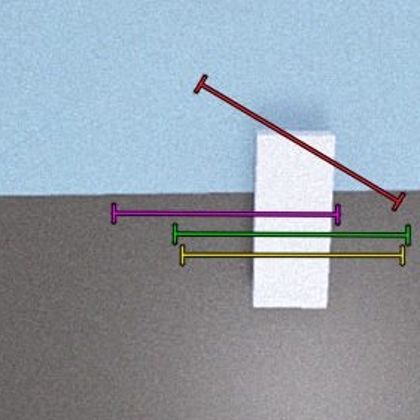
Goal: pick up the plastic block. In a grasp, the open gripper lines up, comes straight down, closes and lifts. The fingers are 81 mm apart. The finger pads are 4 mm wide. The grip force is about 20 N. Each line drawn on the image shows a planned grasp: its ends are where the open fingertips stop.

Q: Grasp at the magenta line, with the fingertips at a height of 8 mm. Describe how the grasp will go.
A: It's held firmly, and lifts cleanly.
